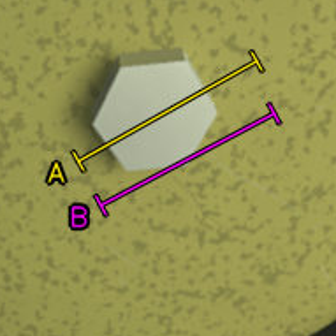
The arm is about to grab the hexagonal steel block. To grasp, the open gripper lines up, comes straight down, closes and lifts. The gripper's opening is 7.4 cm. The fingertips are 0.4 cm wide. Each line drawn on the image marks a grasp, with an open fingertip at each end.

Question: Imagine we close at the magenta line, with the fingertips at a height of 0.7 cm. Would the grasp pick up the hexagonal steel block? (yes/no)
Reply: no
